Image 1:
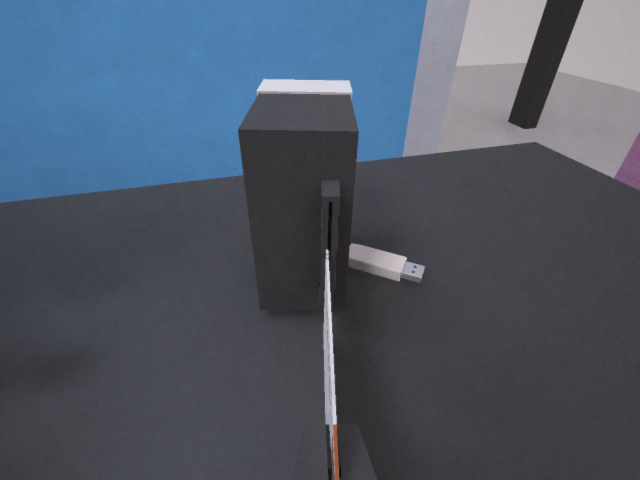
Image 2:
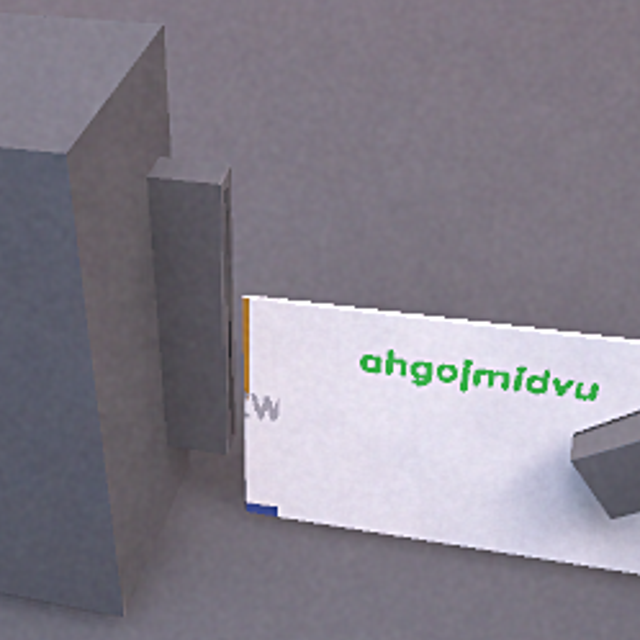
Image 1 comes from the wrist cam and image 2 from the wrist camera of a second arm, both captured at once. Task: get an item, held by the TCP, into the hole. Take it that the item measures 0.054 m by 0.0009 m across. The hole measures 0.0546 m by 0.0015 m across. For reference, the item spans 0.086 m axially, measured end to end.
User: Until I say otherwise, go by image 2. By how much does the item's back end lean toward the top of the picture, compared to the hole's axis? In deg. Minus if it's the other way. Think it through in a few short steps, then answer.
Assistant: Tip at (244, 411)
50 mm back along its center line: (506, 448)
If it were straight, that would be at (505, 451)
The difference has a component of 3.2 px toward the top of the picture
At about 5.39 px/mm, that's 3.2 / 5.39 = 0.6 mm
Its back end leans asin(0.6 / 50) = 1° that way, so its tip points toward the bottom of the picture
Final answer: 1
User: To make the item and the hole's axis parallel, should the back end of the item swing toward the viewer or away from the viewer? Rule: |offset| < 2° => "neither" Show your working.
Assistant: If it were straight, the item would be seen about 79° from end-on
It's seen about 79° from end-on
Its back end leans 79 - 79 = 0°
Final answer: neither
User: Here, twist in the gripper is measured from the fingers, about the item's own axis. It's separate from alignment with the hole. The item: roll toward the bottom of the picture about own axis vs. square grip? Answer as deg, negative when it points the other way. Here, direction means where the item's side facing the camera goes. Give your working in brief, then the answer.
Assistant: Across its tip, its midline runs from (243, 302) to (246, 505)
Square in the fingers, that would run from (243, 302) to (246, 505)
So it's rolled about 0°
Final answer: 0
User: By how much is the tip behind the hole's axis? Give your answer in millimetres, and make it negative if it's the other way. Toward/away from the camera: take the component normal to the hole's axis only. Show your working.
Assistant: Image 2: tip at (244, 411), hole at (229, 321)
Image 1: tip at (325, 296), hole at (328, 257)
Let g be the gap along the axis, d the offset away from image 2's camera, and s the offset downward in image 2
s ≈ 16.5 mm
In image 2 it looks 5.3 mm out along the axis: 0.98 g + 0.22 d - 0.01 s = 5.3
In image 1 it looks -1.8 mm across the axis (right is positive): 0.76 d - 0.66 s = -1.8
Solving: g = 2.9 mm, d = 12.0 mm
Final answer: 12.0
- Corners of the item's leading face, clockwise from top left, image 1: (325, 251), (328, 251), (325, 332), (323, 332)
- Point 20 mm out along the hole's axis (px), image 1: (329, 290)
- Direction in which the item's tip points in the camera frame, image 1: [-0.01, -0.59, 0.81]
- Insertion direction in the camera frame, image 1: [0.01, -0.59, 0.81]
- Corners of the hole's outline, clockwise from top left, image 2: (227, 191), (233, 427), (231, 432), (225, 195)
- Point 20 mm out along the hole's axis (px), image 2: (336, 335)
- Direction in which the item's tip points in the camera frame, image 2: [-0.96, -0.15, 0.23]
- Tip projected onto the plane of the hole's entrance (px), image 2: (230, 409)
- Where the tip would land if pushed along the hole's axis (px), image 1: (325, 291)
